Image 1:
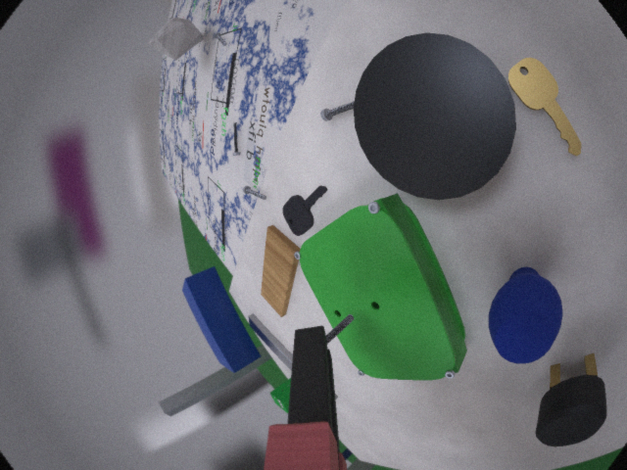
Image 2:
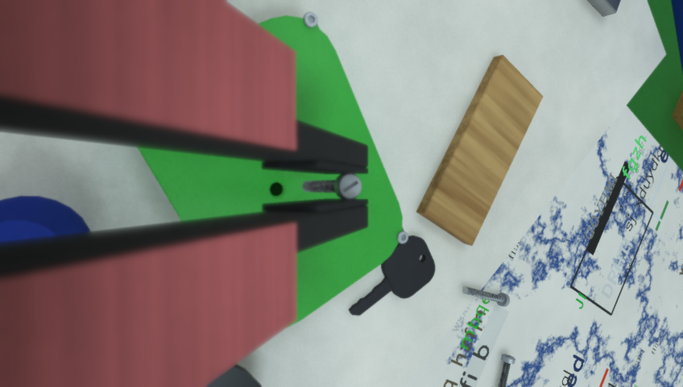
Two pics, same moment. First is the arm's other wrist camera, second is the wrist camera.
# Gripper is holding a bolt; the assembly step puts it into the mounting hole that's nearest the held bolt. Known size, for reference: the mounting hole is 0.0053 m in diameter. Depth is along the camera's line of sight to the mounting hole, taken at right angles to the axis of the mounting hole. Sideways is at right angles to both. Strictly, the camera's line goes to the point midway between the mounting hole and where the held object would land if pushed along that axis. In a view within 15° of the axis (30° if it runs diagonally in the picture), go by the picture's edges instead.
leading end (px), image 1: [351, 317]
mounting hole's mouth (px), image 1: [374, 306]
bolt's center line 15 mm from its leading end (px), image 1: [332, 334]
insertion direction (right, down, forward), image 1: [0.71, -0.31, 0.64]
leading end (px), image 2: [307, 186]
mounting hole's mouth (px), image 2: [277, 189]
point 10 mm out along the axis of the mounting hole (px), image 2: [286, 192]
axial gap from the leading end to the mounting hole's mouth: 11 mm
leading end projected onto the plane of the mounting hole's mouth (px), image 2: [295, 183]
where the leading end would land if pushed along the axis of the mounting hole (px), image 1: [363, 306]
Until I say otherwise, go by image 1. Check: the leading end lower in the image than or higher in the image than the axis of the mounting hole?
higher
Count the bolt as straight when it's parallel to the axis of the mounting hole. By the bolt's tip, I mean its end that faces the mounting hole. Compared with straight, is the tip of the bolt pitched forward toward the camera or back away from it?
The tip is pitched forward toward the camera.
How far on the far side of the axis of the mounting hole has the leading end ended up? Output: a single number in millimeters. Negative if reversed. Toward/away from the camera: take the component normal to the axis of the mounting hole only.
6
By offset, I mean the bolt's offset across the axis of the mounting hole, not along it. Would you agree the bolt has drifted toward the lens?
No
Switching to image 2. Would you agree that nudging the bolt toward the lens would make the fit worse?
No
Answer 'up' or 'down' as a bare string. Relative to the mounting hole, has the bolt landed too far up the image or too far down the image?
up
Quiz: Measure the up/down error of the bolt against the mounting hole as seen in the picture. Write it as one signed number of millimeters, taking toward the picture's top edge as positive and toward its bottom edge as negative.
+4 mm
